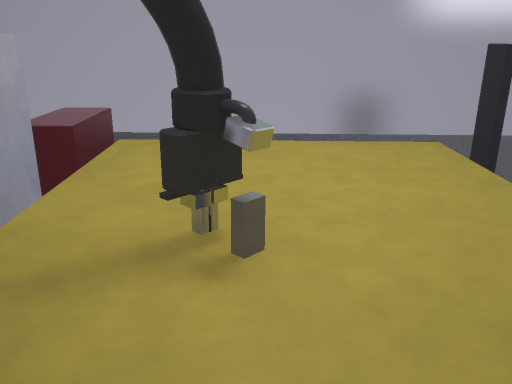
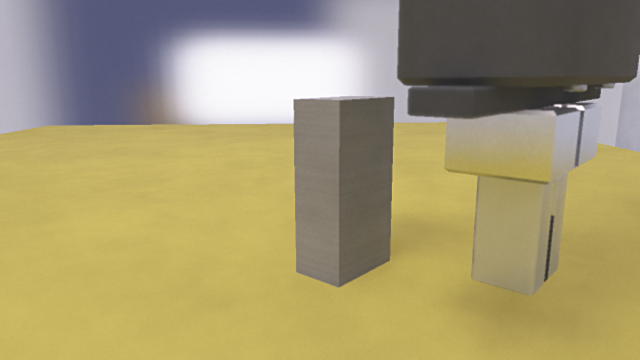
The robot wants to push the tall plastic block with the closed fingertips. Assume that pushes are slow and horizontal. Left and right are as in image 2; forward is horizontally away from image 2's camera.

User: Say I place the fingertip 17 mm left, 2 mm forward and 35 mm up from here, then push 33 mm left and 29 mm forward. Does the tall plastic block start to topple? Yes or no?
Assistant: Yes
